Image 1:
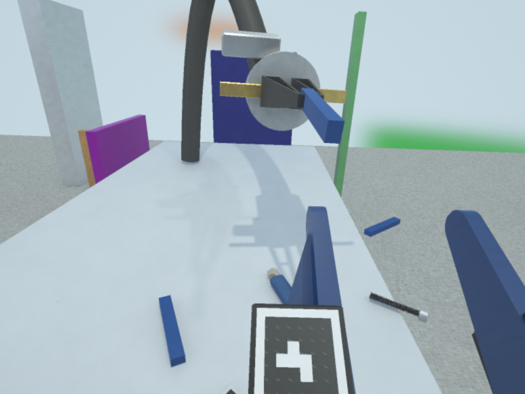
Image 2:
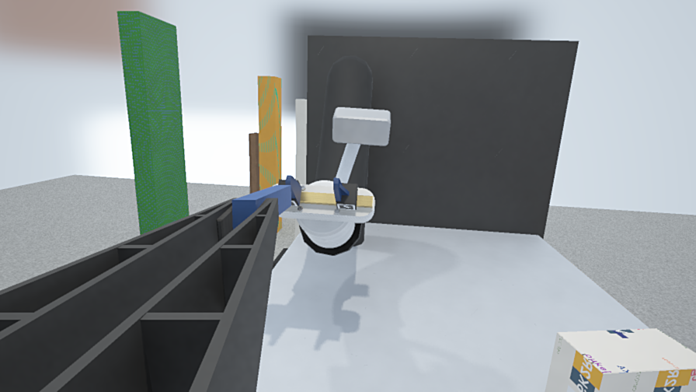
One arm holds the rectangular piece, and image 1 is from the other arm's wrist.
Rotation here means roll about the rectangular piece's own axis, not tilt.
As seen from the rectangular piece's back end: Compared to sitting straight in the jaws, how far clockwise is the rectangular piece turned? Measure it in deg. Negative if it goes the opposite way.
0

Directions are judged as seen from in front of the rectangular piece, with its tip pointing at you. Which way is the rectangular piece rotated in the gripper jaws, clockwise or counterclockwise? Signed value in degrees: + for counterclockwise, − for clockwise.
0
